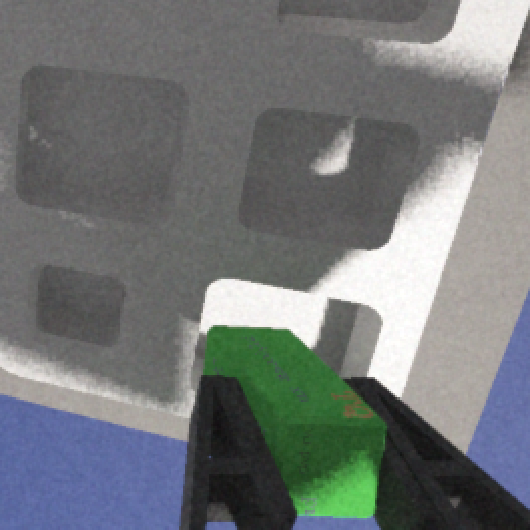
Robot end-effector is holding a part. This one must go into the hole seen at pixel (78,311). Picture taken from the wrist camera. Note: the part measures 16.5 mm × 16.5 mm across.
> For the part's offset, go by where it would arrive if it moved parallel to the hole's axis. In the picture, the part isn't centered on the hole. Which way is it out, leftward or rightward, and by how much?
Rightward, 32.3 mm
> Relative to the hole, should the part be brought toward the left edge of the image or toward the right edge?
It should be brought toward the left edge.
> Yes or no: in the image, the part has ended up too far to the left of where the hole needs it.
No
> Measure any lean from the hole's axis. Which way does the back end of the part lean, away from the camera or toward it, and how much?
Toward the camera, 11.7 degrees.
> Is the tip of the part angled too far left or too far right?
Too far left
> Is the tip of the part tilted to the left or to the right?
The tip is tilted to the left.
